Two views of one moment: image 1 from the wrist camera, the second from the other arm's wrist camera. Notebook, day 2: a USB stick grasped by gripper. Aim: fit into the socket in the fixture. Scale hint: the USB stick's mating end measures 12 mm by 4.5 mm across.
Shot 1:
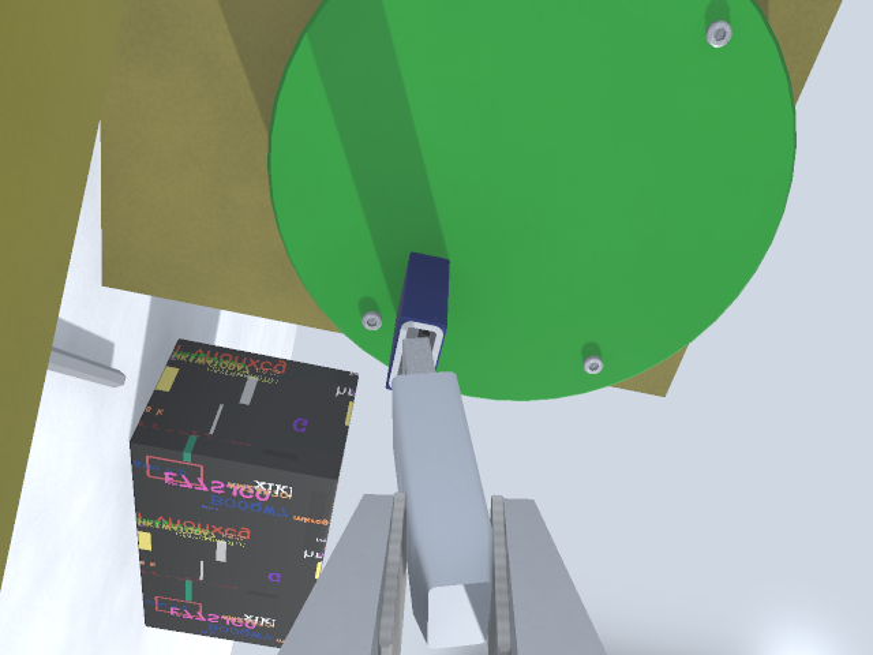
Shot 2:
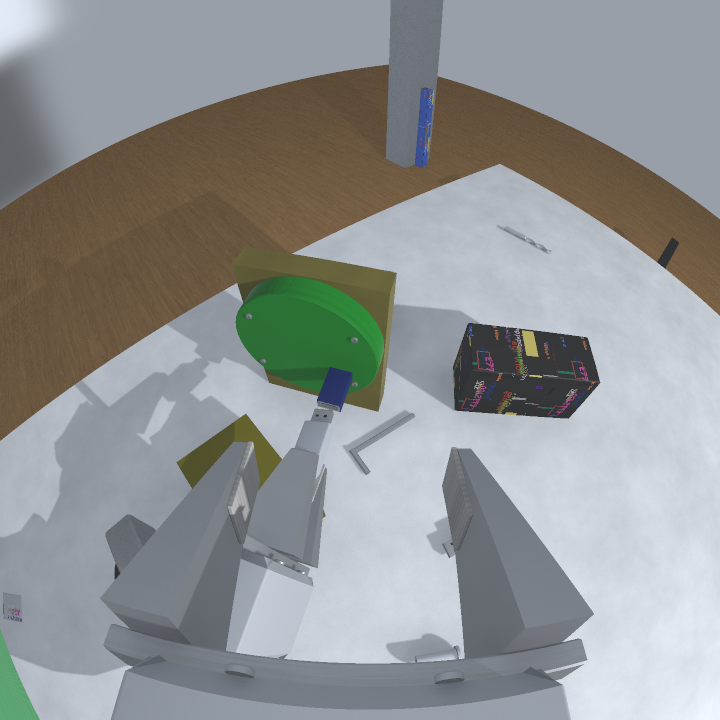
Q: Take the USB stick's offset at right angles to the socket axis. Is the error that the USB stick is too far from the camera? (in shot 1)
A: No
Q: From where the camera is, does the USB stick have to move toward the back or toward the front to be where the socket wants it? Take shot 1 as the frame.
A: back
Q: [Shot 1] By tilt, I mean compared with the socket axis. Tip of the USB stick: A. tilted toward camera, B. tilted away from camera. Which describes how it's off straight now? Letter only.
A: A
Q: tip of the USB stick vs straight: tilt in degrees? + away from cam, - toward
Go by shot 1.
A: -5°
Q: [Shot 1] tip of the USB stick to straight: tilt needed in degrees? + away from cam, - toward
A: +5°
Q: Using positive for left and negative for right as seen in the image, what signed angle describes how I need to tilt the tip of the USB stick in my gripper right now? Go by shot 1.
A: -10°
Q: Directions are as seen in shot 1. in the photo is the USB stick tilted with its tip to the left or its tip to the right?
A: left
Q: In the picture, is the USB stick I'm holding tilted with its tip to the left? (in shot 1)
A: Yes
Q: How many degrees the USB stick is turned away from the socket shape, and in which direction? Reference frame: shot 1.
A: 11° counterclockwise
